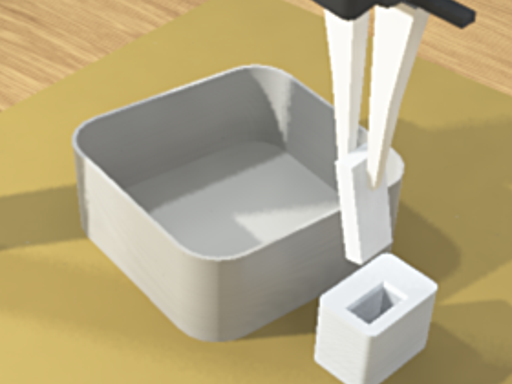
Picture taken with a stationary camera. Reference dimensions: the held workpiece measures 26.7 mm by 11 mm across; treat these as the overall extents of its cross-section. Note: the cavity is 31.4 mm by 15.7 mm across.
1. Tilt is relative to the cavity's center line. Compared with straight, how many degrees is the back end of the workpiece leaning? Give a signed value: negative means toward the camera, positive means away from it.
+4.5°
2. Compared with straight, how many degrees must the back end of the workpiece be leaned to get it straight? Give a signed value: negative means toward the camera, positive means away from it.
-4.5°
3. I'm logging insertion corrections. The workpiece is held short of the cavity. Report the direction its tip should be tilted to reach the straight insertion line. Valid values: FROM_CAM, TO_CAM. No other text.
FROM_CAM
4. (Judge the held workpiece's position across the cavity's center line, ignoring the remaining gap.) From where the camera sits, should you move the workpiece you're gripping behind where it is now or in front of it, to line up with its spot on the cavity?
In front
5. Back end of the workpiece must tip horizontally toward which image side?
Right
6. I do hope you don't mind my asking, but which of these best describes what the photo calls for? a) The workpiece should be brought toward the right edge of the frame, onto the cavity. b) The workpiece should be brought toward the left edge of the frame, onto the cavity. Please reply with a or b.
a
